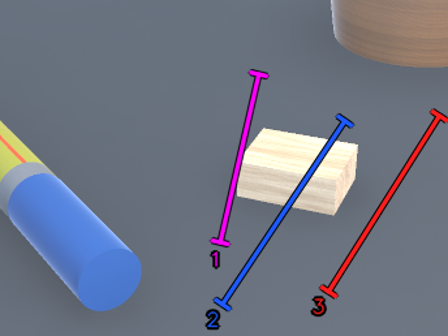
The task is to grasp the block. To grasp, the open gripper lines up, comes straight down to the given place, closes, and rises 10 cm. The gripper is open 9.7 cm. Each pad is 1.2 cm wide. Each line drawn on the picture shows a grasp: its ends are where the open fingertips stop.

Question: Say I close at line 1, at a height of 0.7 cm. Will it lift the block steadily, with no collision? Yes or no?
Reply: No
